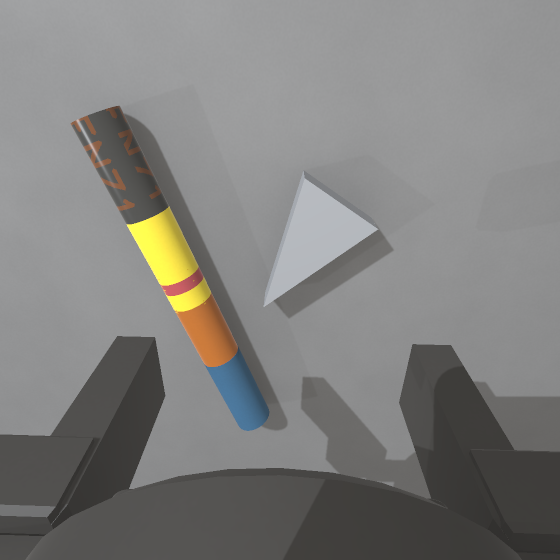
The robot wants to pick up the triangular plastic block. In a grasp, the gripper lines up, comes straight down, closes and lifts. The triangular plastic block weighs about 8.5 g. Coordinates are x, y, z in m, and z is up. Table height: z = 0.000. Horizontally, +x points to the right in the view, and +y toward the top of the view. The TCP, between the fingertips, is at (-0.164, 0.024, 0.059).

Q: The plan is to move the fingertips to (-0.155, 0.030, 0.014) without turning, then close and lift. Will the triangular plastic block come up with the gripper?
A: No

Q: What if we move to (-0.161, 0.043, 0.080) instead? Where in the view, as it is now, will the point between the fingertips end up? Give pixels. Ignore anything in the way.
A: (294, 362)

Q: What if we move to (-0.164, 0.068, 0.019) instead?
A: (285, 162)

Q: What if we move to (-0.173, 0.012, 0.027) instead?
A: (257, 330)

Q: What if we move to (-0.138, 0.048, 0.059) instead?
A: (394, 289)
